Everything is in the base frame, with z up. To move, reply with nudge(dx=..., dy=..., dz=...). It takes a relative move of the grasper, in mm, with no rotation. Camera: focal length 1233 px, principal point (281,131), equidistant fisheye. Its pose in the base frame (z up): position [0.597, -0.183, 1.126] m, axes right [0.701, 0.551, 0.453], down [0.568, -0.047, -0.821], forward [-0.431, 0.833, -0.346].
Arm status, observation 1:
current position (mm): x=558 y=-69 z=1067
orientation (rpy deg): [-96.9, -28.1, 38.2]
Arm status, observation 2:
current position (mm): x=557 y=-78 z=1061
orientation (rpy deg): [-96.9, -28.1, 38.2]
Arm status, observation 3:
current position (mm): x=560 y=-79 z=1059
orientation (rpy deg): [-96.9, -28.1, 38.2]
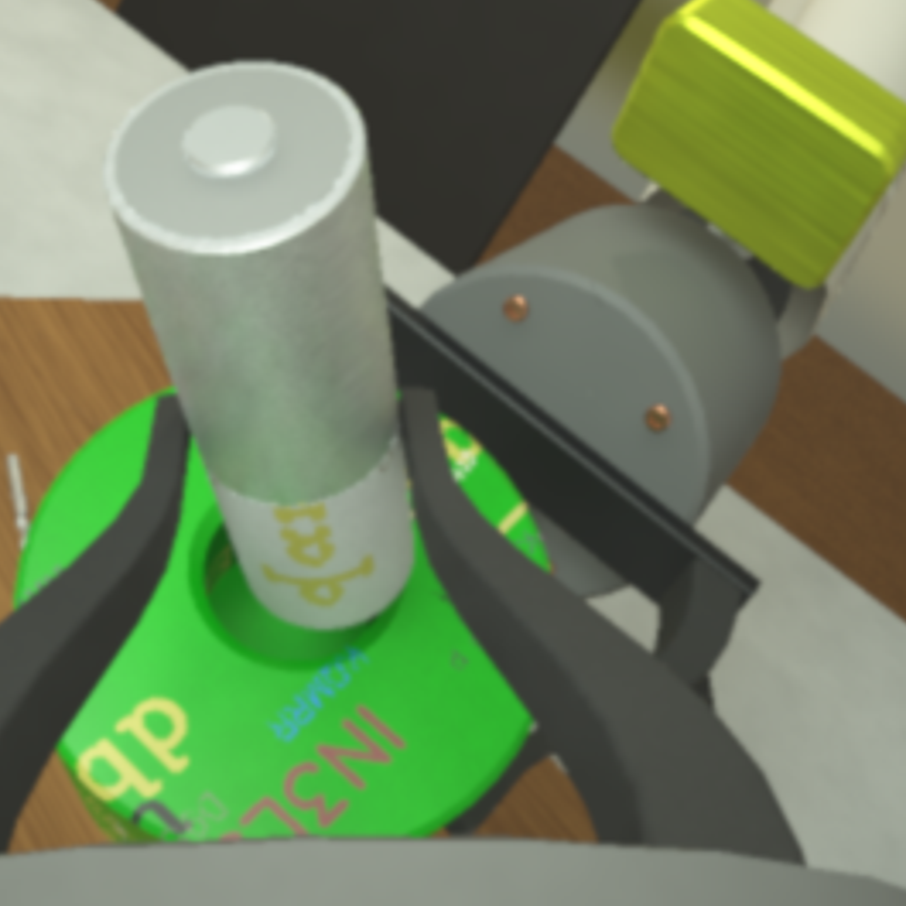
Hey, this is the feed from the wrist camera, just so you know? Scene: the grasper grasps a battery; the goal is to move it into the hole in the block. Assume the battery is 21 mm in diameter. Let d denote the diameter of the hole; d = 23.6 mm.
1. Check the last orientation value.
[-96.9, -28.1, 38.2]
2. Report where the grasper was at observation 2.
x=557 y=-78 z=1061
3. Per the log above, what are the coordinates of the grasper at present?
x=560 y=-79 z=1059
